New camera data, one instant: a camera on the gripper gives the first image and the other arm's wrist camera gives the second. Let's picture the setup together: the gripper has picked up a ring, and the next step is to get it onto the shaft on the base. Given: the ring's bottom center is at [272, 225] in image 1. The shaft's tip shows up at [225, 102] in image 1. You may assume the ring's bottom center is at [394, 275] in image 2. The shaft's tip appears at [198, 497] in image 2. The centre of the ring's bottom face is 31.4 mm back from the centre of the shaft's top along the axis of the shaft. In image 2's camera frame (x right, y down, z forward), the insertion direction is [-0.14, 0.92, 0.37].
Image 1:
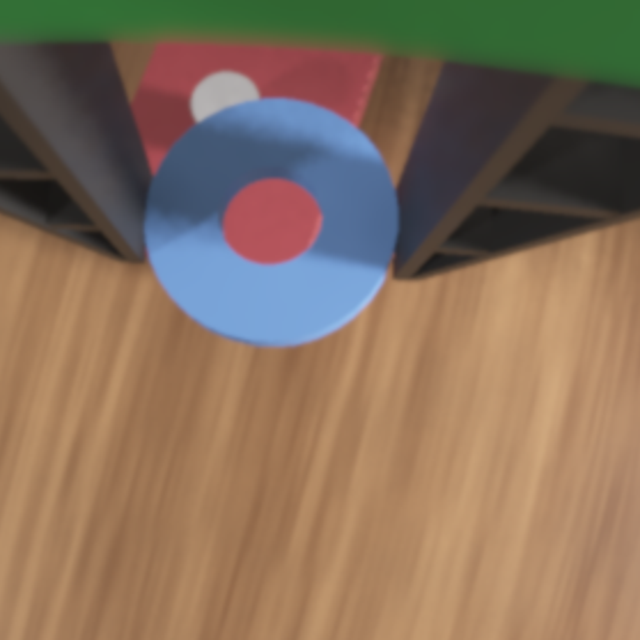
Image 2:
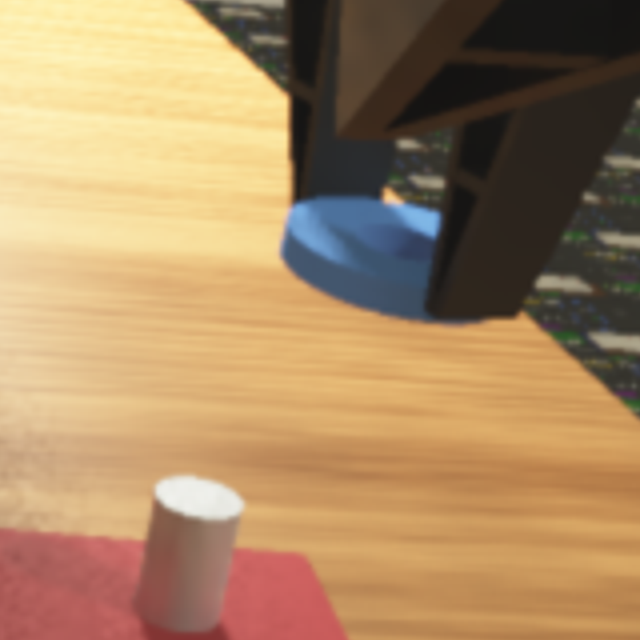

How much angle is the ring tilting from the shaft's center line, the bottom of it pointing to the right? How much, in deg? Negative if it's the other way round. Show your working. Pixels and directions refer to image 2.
Bottom at [394, 275]
10 mm back along its center line: [409, 216]
If it were straight, that would be at [407, 215]
The difference has a component of 2.1 px to the right
At about 6.56 px/mm, that's 2.1 / 6.56 = 0.3 mm
Its top leans asin(0.3 / 10) = 2° that way, so its bottom points to the left
Final answer: -2

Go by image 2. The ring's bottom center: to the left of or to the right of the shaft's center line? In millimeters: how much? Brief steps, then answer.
Bottom at [394, 275], shaft at [198, 497]
Gap along the axis ≈ 31.4 mm
Pushed straight on, it lands at [353, 456]
Its miss has a component of 142.0 px to the right
Scale that way ≈ 6.45 px/mm
Offset = 142.0 / 6.45 = 22.0 mm
Final answer: right, 22.0 mm

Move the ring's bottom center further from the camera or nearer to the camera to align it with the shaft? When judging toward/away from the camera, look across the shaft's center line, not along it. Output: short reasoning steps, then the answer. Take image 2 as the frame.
Image 2: bottom at [394, 275], shaft at [198, 497]
Image 1: bottom at [272, 225], shaft at [225, 102]
Let g be the gap along the axis, d the offset away from image 2's camera, and s the offset to the right in image 2
s ≈ 22.0 mm
In image 2 it looks 40.3 mm out along the axis: 0.91 g + 0.41 d - 0.01 s = 40.3
In image 1 it looks -19.5 mm out along the axis: 0.43 g - 0.66 d - 0.62 s = -19.5
Solving: g = 31.3 mm, d = 29.3 mm
Final answer: nearer
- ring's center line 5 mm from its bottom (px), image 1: [270, 216]
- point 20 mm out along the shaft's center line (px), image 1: [216, 55]
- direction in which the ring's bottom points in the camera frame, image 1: [0.11, 0.12, 0.99]
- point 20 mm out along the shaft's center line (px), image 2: [223, 376]
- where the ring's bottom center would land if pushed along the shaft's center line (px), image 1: [276, 273]

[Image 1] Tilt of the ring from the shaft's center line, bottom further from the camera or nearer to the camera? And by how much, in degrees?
0 degrees
